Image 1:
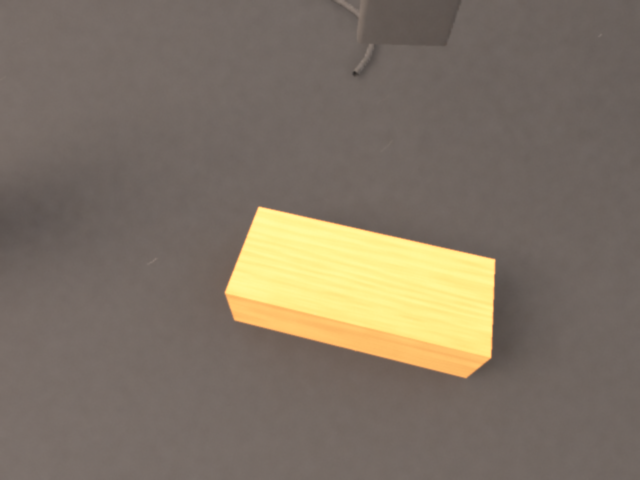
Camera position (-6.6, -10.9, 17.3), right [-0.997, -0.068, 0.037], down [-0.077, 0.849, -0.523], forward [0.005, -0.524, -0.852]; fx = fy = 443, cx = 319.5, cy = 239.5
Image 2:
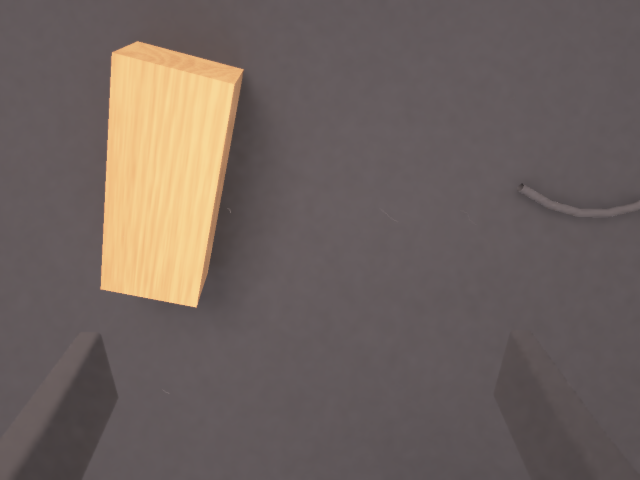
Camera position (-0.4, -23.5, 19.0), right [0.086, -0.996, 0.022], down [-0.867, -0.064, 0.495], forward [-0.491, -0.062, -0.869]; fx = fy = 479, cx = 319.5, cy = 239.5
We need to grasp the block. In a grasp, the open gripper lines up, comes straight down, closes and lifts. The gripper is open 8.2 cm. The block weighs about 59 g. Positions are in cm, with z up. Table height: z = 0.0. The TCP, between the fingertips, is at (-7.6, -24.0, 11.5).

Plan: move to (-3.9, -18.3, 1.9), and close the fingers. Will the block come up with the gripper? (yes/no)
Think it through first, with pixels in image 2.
Open fingertips: (26, 71) and (269, 73)
Their height above the table: 1.9 cm
Way in: clear.
The fingers overlap it by 0.8 cm from their tips.
Width at the pads: 4.0 cm
Once gripped, the pads press on it about 5° from head-on.
Weight: about 59 g
Center of mass: (169, 184), 4.3 cm horizontally from the middle of where it's gripped
The pads can hold that.
Answer: yes

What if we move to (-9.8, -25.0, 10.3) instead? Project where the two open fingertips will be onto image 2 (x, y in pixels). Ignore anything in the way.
(177, 396) and (498, 393)

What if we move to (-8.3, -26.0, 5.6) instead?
(241, 251) and (491, 251)
